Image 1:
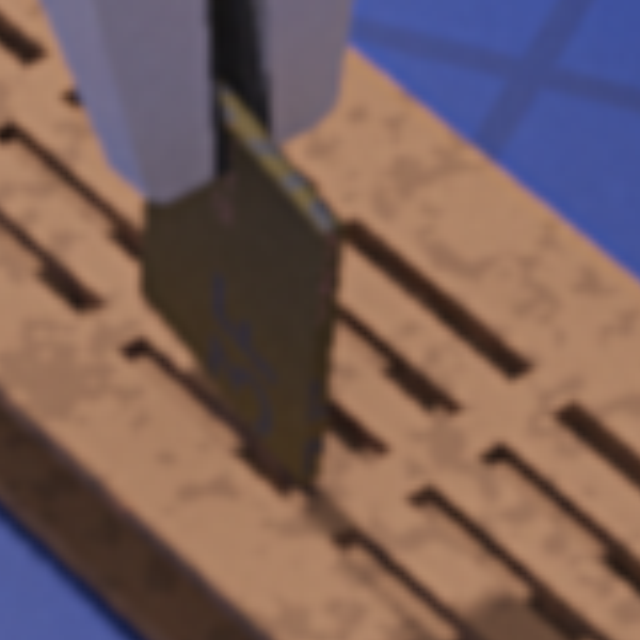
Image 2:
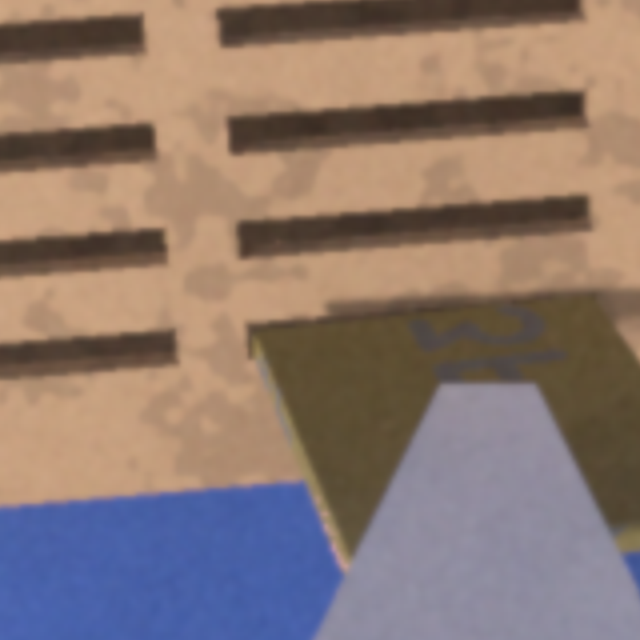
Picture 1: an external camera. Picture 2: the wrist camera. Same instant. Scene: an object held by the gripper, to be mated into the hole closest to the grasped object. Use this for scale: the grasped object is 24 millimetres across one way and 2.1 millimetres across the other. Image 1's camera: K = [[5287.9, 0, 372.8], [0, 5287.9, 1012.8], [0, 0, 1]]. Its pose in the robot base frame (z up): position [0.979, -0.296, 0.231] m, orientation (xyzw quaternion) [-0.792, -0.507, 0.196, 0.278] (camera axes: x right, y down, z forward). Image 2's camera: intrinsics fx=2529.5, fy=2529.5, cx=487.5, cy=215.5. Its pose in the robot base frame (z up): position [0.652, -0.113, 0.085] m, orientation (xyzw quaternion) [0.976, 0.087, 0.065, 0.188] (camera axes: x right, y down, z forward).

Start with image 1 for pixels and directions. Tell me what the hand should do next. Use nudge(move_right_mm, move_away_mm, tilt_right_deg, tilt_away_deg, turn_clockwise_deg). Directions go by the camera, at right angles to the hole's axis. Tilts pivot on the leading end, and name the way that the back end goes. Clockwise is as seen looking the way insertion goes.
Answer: nudge(-1.3, -0.8, -5, 8, -3)
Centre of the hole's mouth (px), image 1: (216, 419)
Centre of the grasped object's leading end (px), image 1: (229, 385)
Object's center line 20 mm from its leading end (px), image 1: (240, 228)
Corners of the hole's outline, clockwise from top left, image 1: (114, 349), (142, 334), (320, 492), (293, 508)
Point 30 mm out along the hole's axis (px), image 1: (196, 145)
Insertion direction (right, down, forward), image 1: [0.03, 0.64, 0.77]
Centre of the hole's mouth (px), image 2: (422, 327)
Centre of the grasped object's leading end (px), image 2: (424, 325)
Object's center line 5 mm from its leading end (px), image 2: (442, 355)
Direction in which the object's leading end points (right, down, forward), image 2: [-0.26, -0.36, 0.90]
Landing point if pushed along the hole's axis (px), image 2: (421, 307)
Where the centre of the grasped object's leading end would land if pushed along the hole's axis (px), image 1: (230, 411)
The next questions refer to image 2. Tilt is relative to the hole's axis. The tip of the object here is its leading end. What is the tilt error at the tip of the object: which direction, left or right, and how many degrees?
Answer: Left, 9°
